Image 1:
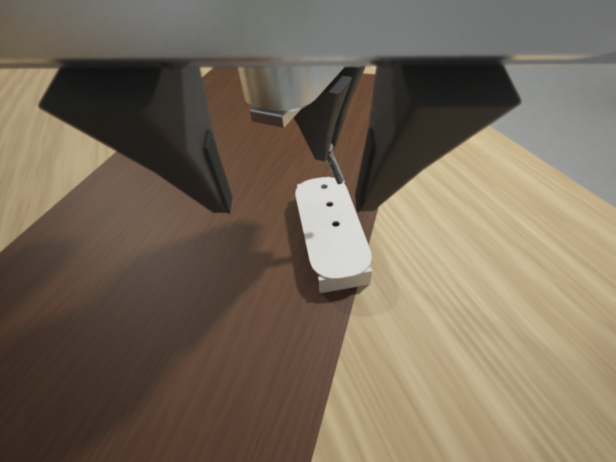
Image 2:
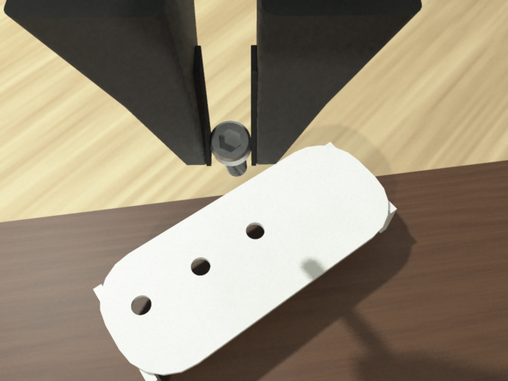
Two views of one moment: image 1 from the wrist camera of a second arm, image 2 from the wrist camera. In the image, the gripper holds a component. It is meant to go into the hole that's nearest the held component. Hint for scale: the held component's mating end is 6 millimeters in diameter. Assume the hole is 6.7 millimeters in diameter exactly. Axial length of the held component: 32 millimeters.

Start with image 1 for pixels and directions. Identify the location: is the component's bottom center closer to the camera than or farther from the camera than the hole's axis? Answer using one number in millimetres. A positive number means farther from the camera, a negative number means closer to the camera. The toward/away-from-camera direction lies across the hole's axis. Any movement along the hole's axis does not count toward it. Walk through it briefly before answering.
Image 1: bottom at x=340, y=182, hole at x=335, y=223
Image 2: bottom at x=236, y=166, hole at x=255, y=230
Let g be the gap along the axis, d the offset away from image 1's camera, and s the offset to the right in image 1
s ≈ 3.6 mm
In image 1 it looks 29.2 mm out along the axis: 0.68 g + 0.73 d - 0.01 s = 29.2
In image 2 it looks -5.4 mm across the axis (right is positive): -0.92 d - 0.4 s = -5.4
Solving: g = 38.4 mm, d = 4.3 mm
Answer: 4.3
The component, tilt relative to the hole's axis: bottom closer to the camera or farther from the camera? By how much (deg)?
closer, 10 deg
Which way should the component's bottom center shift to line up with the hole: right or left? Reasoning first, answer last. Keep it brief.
Bottom at x=340, y=182, hole at x=335, y=223
Gap along the axis ≈ 38.2 mm
Pushed straight in, it lands at x=340, y=219
Its miss has a component of 4.6 px right
Scale that way ≈ 1.28 px/mm
Offset = 4.6 / 1.28 = 3.6 mm
Answer: left
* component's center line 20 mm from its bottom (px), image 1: x=330, y=158
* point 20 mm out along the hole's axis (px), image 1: x=335, y=205
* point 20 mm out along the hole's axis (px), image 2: x=255, y=203
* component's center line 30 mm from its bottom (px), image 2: x=230, y=142
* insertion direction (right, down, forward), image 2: [0.00, 0.51, 0.86]
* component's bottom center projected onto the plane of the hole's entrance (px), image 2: x=239, y=226
